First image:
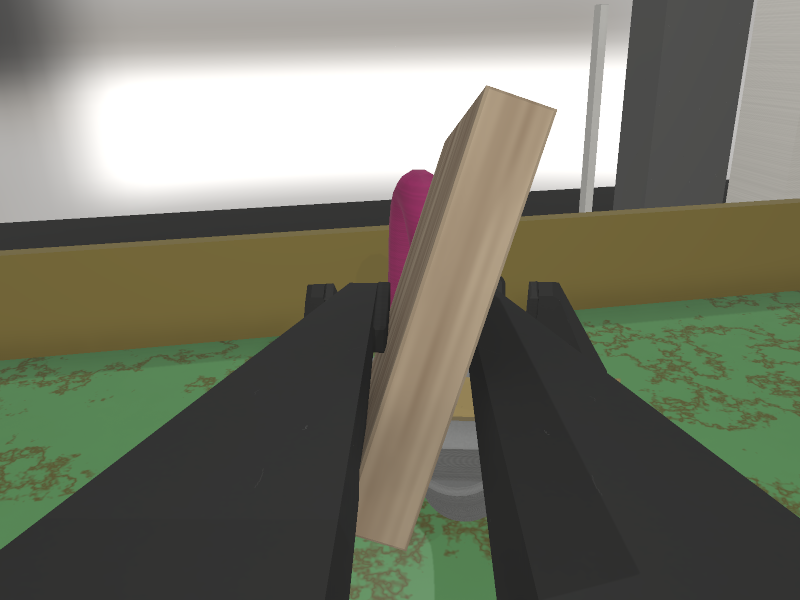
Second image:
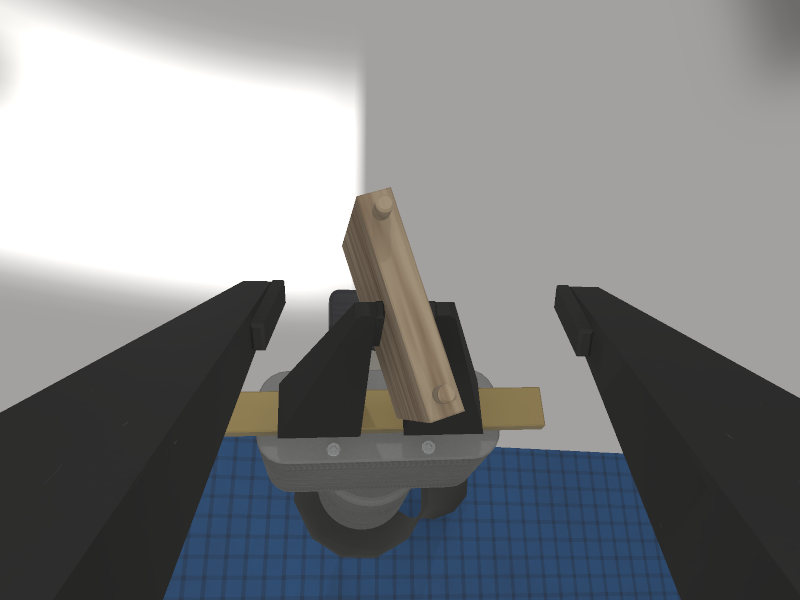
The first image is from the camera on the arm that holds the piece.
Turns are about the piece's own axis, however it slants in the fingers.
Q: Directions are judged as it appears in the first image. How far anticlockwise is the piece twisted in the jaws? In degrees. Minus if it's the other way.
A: -17
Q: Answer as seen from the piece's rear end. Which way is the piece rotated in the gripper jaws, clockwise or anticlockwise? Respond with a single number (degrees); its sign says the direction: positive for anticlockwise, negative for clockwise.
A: -17
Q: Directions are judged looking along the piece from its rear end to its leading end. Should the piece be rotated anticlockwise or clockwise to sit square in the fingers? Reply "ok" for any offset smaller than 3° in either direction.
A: anticlockwise
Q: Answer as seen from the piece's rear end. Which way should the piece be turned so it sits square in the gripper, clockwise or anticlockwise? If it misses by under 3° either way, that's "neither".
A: anticlockwise
